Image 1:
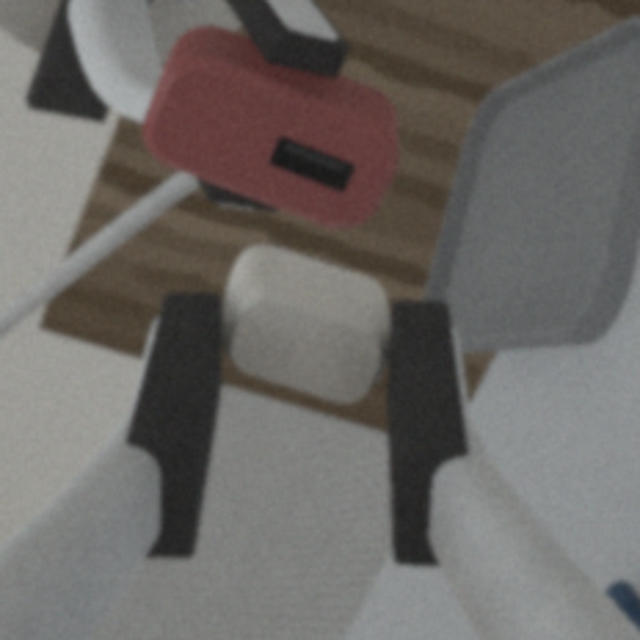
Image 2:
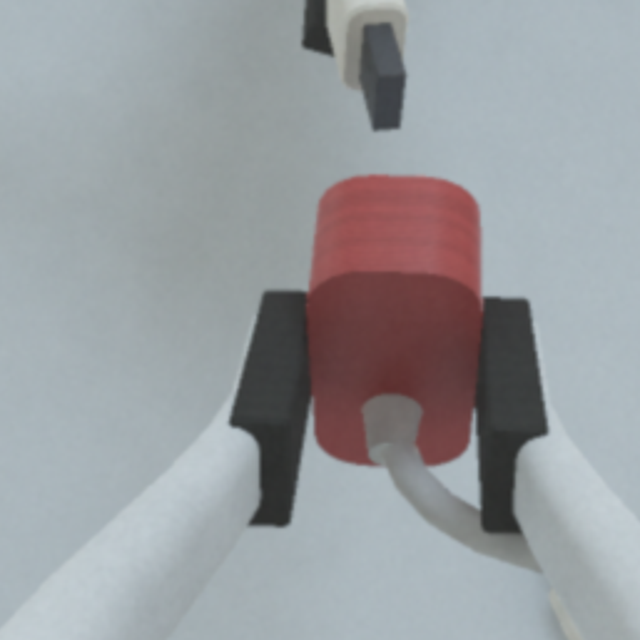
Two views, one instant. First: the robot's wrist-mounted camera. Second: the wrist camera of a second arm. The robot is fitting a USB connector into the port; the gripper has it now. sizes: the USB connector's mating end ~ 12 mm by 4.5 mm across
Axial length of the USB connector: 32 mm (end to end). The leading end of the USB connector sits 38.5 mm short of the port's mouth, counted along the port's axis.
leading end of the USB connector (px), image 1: [306, 273]
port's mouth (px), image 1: [312, 164]
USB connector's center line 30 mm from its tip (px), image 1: [305, 347]
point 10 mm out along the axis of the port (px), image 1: [309, 192]
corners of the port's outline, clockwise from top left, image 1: [279, 134], [357, 165], [344, 193], [267, 164]
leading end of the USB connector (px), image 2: [389, 104]
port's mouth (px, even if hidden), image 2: [396, 306]
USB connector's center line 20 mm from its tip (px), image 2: [365, 17]
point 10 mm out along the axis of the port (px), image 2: [399, 248]
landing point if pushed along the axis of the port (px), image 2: [378, 305]
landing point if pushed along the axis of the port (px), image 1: [317, 151]
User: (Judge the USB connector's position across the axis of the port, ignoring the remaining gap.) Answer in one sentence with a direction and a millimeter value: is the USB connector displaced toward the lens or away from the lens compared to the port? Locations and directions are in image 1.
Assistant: It is displaced 2 mm toward the lens.
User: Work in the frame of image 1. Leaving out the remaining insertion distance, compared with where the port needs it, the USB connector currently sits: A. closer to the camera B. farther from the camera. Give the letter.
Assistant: A
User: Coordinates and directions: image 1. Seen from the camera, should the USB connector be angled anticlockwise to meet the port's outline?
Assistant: No
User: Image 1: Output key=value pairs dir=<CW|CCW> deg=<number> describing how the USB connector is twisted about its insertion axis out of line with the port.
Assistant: dir=CCW deg=4
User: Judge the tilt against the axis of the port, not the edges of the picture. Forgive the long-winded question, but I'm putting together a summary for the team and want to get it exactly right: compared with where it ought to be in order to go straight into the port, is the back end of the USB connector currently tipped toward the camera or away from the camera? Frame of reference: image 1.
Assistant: Toward
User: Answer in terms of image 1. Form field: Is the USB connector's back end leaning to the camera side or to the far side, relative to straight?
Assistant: The back end leans 14° to the camera side.
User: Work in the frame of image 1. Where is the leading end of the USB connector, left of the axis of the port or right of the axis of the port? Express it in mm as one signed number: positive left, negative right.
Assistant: -1
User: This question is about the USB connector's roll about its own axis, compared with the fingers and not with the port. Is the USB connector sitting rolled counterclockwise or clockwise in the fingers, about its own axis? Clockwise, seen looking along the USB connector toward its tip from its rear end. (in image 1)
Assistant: clockwise
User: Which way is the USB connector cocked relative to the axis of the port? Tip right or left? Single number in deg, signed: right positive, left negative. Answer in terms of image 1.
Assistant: -1
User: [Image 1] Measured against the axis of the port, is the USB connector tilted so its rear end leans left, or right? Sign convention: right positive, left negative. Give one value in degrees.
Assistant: +1
